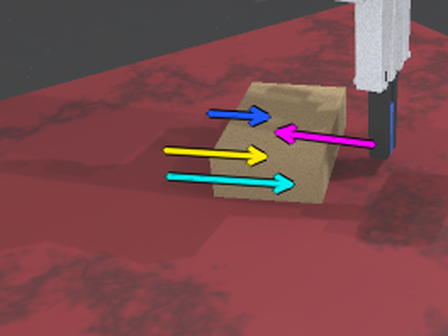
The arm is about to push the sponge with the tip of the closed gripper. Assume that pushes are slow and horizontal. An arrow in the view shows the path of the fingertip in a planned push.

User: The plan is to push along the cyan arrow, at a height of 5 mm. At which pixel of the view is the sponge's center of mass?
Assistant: [284, 138]

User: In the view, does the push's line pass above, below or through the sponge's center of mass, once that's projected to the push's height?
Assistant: Below it

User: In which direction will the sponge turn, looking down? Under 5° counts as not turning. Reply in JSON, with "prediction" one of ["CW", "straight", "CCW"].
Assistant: {"prediction": "CCW"}
